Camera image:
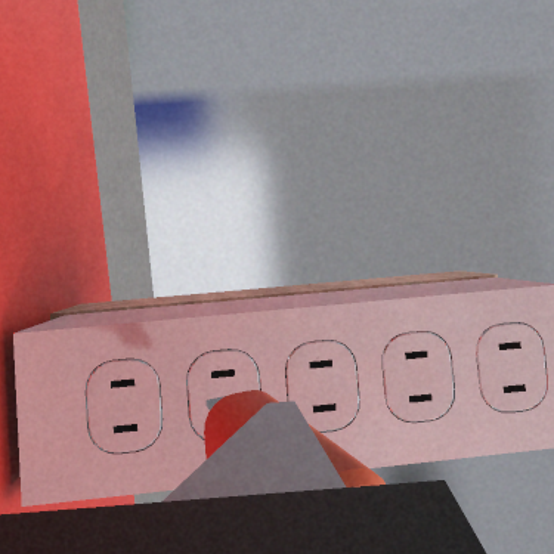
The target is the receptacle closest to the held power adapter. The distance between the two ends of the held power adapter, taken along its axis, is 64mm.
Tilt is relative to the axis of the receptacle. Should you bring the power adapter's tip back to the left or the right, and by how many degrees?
The right, 19.1°

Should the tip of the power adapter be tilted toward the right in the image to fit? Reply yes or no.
yes

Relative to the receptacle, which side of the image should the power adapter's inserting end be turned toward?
Right
